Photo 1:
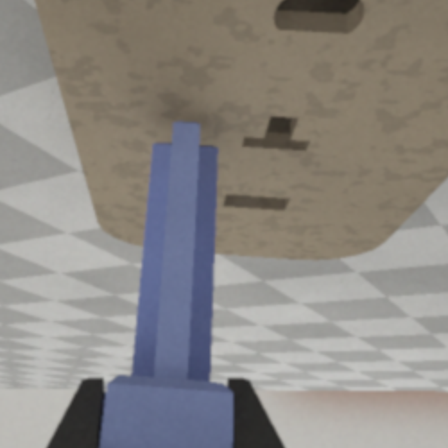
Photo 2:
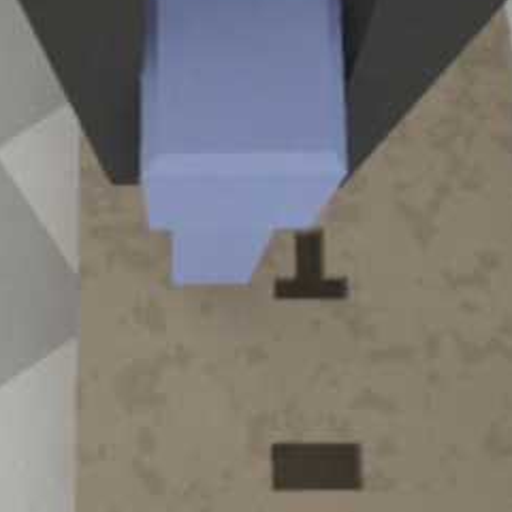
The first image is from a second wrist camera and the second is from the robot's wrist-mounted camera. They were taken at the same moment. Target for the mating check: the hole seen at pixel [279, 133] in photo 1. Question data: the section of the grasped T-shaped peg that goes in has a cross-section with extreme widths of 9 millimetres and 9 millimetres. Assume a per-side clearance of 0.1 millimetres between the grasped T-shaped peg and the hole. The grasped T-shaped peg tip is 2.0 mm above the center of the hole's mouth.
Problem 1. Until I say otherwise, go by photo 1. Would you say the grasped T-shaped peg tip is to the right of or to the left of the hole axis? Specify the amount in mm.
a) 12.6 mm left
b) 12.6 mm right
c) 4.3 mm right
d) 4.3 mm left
a
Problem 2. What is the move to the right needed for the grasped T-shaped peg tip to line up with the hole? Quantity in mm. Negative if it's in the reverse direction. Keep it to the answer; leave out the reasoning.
12.6
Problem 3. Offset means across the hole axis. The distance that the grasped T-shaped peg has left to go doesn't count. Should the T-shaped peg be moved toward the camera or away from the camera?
away from the camera
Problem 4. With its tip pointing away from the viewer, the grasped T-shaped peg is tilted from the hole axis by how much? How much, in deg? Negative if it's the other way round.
0
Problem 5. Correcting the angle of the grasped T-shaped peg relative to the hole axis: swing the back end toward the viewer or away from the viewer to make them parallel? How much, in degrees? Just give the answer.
0°
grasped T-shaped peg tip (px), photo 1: (186, 135)
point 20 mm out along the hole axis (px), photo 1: (282, 278)
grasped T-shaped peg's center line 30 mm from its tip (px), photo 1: (170, 375)
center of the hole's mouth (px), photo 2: (310, 263)
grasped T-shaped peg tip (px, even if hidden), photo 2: (209, 249)
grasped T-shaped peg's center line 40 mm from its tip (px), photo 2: (236, 107)
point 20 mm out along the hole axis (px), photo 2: (348, 217)
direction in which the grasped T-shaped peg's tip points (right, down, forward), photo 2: [0.03, 0.14, 0.99]
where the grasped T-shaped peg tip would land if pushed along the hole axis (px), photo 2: (208, 253)
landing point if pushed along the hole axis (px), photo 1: (186, 122)
